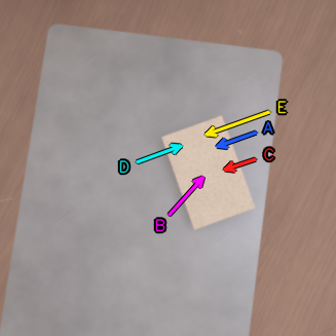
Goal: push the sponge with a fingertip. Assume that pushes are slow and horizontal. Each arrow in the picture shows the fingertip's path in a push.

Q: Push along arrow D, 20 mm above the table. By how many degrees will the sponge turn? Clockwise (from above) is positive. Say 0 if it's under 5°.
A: 13
